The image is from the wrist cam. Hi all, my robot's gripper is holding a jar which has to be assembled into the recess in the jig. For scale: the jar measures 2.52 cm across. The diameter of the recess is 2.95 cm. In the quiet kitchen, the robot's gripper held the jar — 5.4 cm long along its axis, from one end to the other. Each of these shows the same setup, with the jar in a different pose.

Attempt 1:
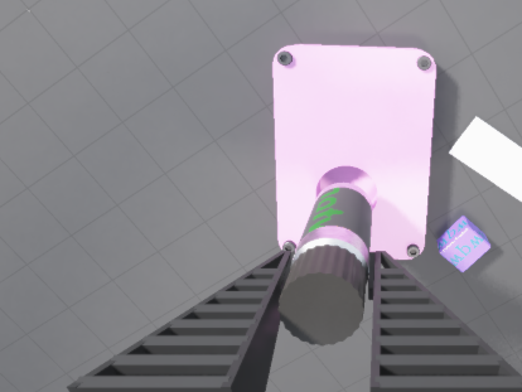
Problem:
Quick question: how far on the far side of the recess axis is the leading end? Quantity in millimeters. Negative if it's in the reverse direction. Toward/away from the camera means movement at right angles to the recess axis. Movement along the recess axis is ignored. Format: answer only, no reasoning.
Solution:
0.0
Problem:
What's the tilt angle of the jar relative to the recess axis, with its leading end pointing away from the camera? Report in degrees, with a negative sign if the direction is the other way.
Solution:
0
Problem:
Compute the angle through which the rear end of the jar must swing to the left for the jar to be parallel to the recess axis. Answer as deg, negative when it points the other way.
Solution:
0
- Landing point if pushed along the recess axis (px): [346, 194]

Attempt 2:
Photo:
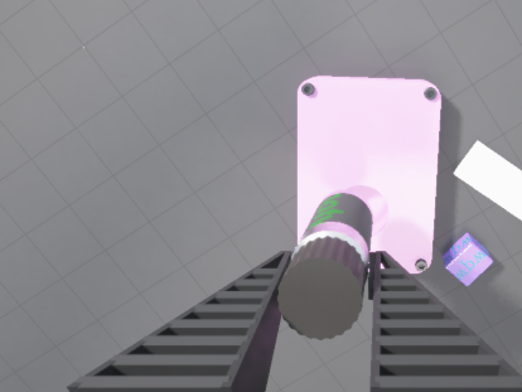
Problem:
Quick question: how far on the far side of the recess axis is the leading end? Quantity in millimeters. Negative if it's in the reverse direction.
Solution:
-9.7
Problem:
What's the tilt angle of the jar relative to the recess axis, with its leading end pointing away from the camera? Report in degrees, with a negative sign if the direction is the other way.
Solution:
4
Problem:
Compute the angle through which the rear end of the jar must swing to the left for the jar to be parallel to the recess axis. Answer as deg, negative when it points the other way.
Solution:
-1
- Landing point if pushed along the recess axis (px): [350, 192]

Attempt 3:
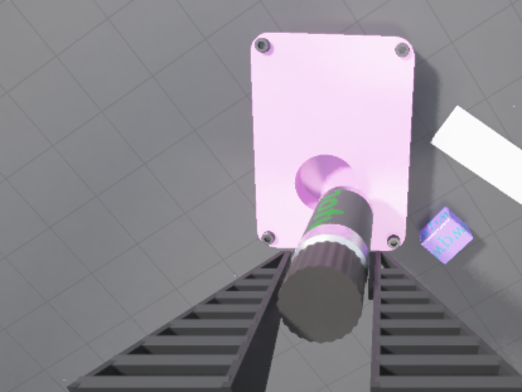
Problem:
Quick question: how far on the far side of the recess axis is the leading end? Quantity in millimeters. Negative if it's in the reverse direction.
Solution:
4.5
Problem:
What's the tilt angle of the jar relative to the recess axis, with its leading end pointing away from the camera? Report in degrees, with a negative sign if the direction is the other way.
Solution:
2
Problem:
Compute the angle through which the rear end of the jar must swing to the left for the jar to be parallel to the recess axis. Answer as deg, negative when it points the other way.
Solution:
-2
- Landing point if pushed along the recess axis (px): [347, 199]

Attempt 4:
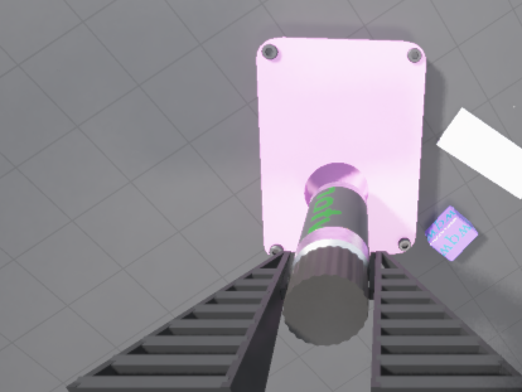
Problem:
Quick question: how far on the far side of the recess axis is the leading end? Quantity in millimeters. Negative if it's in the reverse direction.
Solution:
2.6
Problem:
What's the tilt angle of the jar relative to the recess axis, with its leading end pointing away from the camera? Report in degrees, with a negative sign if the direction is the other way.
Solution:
-1
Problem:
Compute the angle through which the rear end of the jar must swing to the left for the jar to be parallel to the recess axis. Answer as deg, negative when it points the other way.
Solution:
-4
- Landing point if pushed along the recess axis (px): [338, 197]
